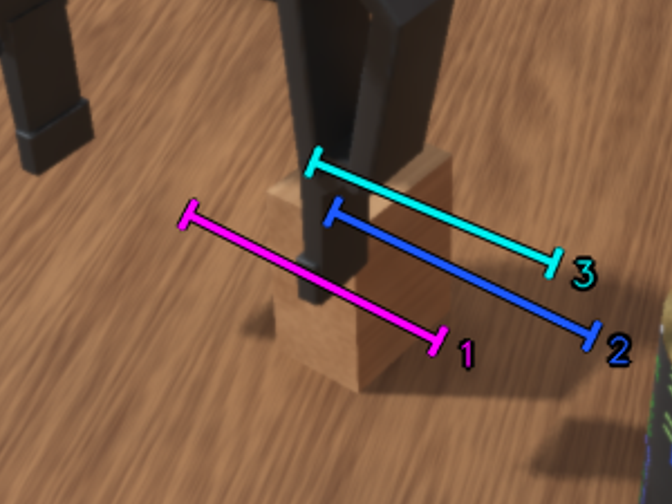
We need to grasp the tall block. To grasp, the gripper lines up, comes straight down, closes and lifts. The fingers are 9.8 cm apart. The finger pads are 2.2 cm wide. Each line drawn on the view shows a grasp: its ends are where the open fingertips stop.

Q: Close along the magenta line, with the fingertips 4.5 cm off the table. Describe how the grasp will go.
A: It's held firmly, and lifts cleanly.
